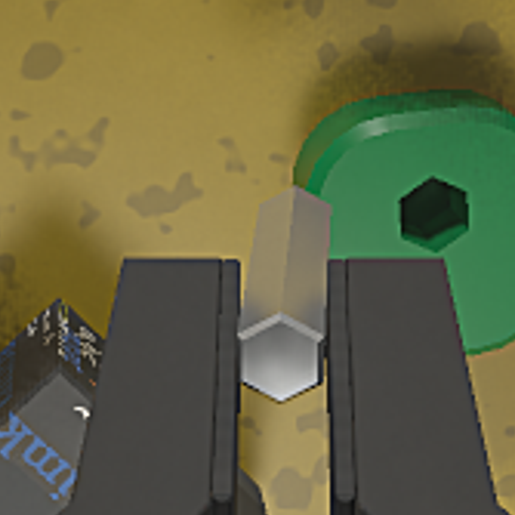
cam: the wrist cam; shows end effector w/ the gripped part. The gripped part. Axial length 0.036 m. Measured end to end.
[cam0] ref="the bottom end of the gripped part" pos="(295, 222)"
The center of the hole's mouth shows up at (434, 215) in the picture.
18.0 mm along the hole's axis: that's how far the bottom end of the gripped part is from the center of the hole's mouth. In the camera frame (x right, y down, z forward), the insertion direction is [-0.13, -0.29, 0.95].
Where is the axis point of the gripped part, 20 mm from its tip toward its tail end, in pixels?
(287, 292)
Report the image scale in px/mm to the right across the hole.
8.3
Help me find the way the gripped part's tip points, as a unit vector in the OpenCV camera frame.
[0.04, -0.34, 0.94]
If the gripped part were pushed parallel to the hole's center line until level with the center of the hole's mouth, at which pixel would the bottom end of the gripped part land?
(274, 180)
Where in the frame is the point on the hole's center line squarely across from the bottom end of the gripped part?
(469, 260)
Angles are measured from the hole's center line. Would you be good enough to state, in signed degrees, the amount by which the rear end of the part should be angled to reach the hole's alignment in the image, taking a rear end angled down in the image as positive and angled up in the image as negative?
-3°
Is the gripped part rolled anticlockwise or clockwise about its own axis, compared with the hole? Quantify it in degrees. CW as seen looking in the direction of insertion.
5 degrees clockwise
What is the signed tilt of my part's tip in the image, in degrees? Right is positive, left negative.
10°
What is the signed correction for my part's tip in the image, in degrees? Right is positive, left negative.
-10°
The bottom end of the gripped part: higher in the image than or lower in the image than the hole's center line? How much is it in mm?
4.9 mm higher
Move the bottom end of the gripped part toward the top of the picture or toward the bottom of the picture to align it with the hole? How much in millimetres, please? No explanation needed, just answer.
4.9 mm down
